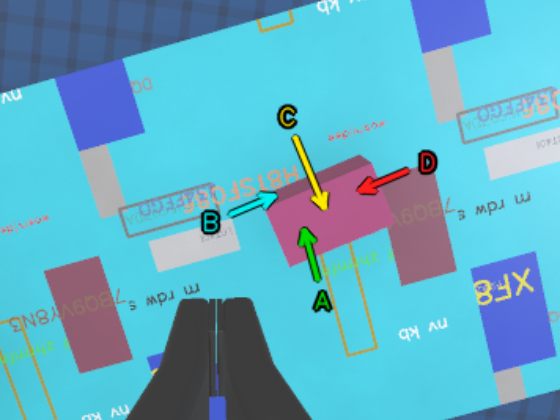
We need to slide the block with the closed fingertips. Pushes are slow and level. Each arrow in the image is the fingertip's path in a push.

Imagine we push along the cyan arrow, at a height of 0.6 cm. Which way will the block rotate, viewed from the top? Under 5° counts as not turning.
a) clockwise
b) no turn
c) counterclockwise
a

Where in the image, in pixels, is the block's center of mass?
[325, 209]

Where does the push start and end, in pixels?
From [230, 214] to [274, 195]
